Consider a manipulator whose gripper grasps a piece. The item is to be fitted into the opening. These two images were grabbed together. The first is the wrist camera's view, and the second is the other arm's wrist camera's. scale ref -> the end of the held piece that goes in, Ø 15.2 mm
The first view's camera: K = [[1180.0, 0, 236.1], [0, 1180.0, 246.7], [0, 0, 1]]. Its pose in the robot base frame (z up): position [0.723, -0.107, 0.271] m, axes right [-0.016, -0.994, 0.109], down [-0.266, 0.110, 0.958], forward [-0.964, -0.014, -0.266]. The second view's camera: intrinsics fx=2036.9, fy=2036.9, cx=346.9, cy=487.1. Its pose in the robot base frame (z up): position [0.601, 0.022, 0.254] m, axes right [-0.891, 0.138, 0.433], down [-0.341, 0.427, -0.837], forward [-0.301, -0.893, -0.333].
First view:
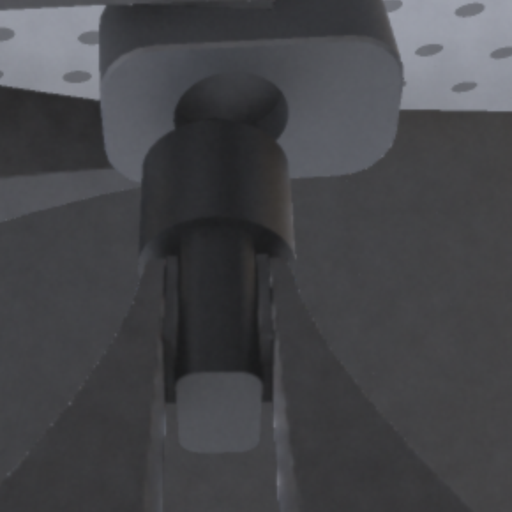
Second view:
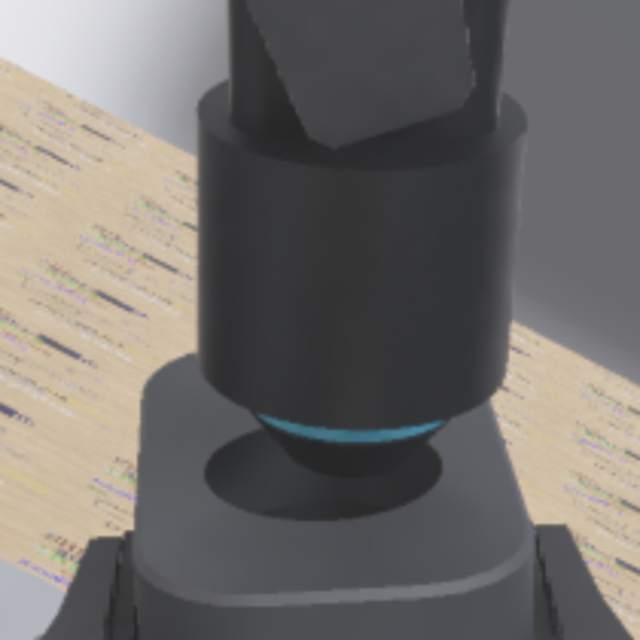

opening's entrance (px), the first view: (231, 117)
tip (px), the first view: (215, 139)
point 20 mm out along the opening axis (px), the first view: (243, 212)
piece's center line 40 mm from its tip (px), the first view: (218, 362)
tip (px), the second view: (349, 447)
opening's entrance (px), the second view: (323, 467)
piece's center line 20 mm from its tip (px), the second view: (359, 180)
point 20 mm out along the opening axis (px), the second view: (314, 201)
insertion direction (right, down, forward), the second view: [0.03, 0.90, 0.43]
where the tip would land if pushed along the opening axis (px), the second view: (350, 481)
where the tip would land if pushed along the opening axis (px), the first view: (213, 127)

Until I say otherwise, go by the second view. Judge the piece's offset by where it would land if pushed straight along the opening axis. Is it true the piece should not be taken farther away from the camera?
No

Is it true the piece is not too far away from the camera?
Yes

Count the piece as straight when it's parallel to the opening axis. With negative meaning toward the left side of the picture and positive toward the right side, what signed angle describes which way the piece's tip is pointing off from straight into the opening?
-3°

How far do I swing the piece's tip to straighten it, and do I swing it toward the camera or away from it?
4°, toward the camera

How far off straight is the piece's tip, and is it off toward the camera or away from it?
4°, away from the camera

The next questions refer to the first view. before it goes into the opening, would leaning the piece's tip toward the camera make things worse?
yes

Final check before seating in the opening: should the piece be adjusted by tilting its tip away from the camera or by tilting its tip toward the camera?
It should be adjusted by tilting its tip 3° away from the camera.
